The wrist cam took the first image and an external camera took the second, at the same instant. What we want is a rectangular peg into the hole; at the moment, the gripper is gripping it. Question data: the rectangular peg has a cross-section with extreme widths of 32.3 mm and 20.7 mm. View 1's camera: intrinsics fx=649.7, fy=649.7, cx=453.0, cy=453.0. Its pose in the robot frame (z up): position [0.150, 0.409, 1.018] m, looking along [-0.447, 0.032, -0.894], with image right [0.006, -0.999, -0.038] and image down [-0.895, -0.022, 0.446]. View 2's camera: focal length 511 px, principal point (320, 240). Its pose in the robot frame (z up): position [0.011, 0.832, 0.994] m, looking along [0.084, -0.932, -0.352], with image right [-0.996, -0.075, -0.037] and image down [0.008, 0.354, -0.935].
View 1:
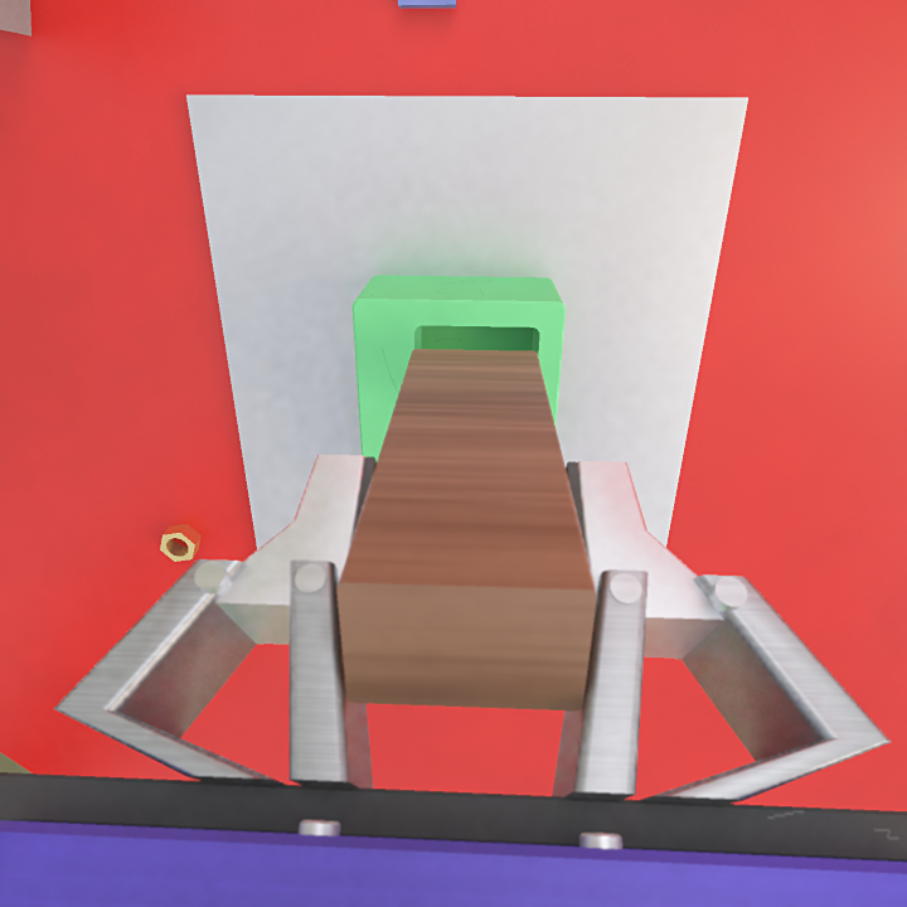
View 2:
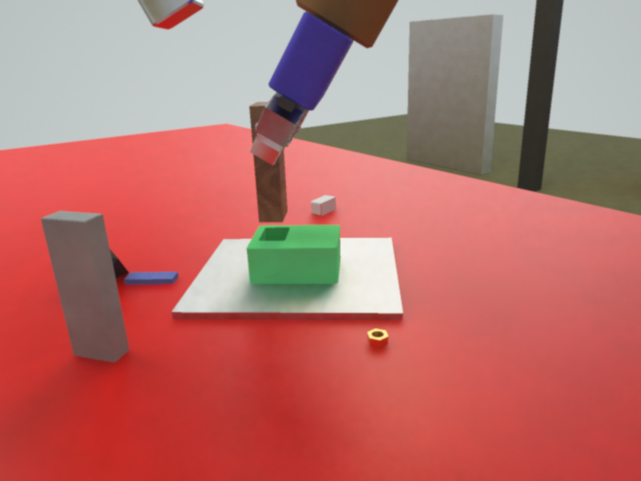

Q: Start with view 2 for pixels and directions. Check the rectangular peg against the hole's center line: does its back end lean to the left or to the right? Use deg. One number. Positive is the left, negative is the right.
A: 0
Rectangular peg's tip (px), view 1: (473, 388)
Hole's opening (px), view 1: (476, 366)
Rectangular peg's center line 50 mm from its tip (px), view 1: (470, 479)
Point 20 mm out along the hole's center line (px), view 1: (475, 391)
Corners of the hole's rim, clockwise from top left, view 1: (414, 325), (540, 327), (535, 405), (415, 403)
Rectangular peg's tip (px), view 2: (273, 216)
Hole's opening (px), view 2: (274, 233)
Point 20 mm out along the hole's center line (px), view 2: (273, 212)
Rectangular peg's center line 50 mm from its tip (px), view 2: (269, 160)
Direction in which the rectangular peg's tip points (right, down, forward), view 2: [0.04, 0.93, 0.35]
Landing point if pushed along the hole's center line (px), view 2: (275, 234)
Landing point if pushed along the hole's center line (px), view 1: (474, 367)
